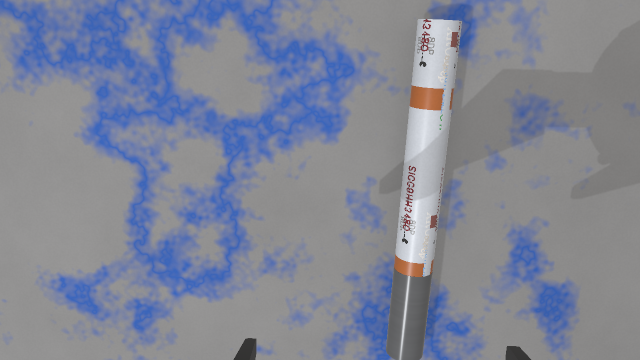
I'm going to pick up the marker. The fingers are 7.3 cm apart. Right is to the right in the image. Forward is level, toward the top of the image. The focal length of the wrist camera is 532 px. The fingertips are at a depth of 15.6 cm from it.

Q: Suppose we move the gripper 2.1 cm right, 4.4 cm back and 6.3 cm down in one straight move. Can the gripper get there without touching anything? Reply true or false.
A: true

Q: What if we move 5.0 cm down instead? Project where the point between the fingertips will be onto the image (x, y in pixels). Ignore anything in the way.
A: (369, 272)

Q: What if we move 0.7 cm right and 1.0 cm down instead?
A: (401, 329)
